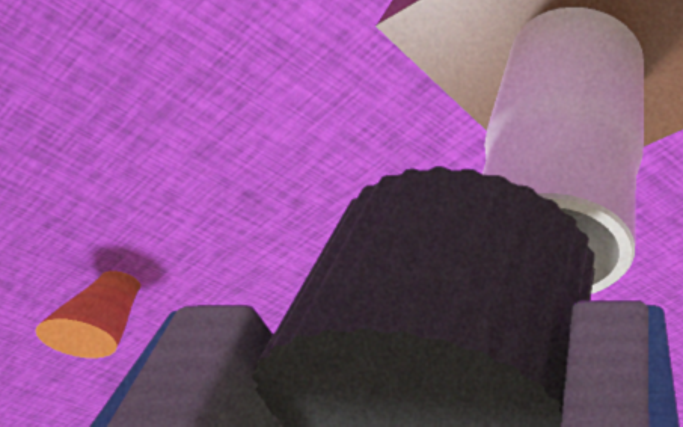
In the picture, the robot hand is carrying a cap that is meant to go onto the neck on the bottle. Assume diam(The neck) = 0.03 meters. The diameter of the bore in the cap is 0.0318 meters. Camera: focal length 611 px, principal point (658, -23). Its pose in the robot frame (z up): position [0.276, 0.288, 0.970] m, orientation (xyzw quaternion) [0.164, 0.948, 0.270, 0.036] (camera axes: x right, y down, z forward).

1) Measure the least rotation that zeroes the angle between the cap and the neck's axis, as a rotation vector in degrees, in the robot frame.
[-1, -4, 0]

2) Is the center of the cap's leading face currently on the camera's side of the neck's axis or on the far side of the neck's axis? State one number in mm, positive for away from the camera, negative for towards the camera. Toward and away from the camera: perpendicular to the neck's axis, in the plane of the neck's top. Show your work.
Leading end at (470, 253), neck at (550, 252)
Gap along the axis ≈ 11.3 mm
Pushed straight on, it lands at (487, 189)
Its miss has a component of 53.5 px towards the camera
Scale that way ≈ 3.79 px/mm
Offset = 53.5 / 3.79 = 14.1 mm
So: -14.1

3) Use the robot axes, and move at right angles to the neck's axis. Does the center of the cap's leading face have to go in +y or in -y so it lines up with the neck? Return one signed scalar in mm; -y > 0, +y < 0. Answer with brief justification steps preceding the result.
Move right ≈ 12.4 mm, along [-0.84, 0.55, 0.00]
Move away from the camera ≈ 14.1 mm, along [0.55, 0.84, 0.00]
y: 12.4 × 0.55 + 14.1 × 0.84 = 18.7 mm
So: -18.7

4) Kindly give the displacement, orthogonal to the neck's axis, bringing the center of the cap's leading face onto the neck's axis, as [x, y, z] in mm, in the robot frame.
[-2.6, 18.6, 0.0]

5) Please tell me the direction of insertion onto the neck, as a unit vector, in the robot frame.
[0.00, 0.00, -1.00]

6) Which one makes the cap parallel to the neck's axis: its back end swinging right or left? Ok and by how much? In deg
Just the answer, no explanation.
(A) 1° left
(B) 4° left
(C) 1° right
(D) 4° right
D

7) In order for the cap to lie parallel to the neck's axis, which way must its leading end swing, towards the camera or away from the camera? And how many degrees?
away, 1°
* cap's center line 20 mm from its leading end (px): (416, 406)
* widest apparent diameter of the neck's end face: 164 px
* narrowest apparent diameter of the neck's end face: 100 px
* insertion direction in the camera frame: [-0.02, -0.52, 0.85]
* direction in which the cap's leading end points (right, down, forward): [0.06, -0.53, 0.85]
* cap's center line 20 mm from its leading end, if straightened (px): (429, 406)
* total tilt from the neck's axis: 4°
